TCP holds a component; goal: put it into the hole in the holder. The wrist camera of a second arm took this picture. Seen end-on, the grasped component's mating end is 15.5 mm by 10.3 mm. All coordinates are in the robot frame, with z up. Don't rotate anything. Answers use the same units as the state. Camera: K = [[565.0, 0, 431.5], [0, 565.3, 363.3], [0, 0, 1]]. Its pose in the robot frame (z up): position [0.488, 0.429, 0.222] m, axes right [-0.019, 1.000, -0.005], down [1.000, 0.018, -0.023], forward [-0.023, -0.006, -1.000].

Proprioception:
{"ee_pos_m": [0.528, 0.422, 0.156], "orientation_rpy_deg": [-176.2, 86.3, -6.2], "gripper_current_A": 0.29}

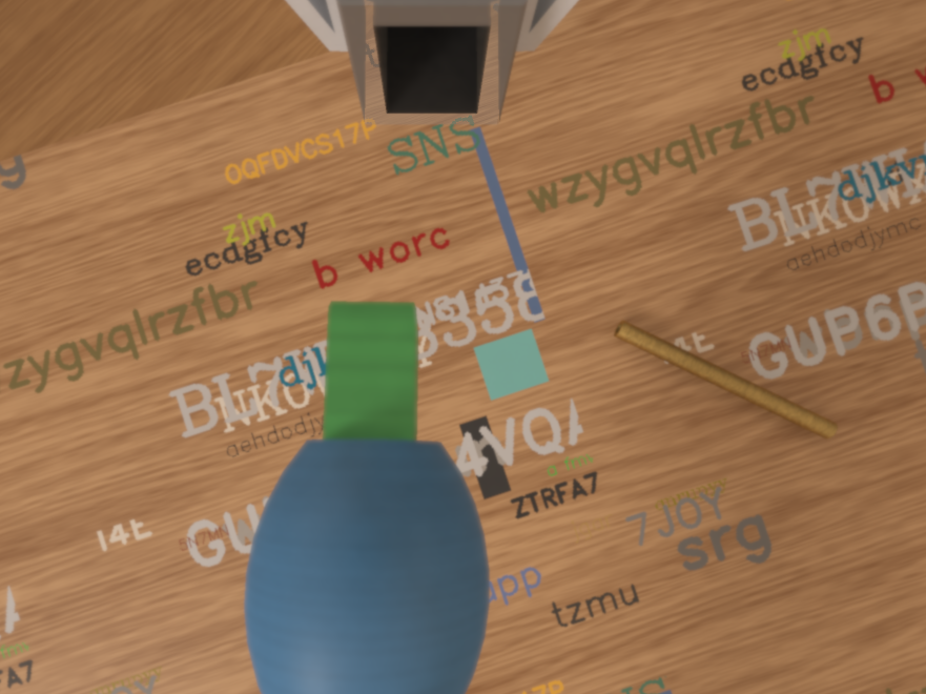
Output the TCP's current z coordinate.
0.156
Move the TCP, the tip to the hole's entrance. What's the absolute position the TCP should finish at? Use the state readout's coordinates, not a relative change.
[0.499, 0.429, 0.162]
